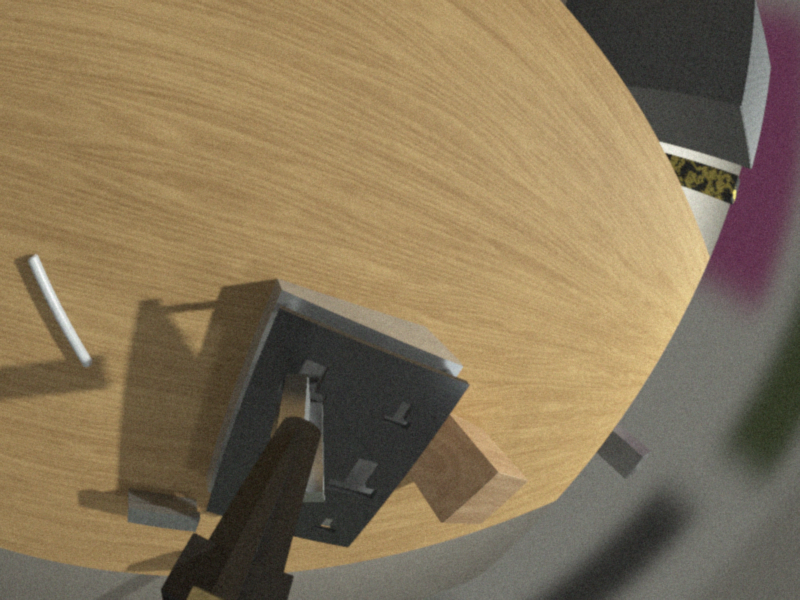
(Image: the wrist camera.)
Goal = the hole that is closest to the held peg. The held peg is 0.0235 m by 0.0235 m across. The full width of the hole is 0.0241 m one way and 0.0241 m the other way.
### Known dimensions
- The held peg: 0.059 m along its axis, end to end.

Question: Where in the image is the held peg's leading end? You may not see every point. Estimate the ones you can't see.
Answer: (298, 393)
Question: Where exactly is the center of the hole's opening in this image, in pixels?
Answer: (308, 382)
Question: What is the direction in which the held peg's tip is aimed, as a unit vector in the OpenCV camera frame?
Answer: [-0.17, -0.35, 0.92]
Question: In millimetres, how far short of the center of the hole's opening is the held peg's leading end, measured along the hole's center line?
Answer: 10.3 mm
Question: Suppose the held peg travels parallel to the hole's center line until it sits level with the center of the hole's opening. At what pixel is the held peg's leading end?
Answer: (299, 382)
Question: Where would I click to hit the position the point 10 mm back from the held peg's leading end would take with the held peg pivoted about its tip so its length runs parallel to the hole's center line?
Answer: (297, 405)
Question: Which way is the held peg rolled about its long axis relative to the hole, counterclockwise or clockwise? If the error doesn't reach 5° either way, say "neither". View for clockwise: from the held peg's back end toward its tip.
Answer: counterclockwise
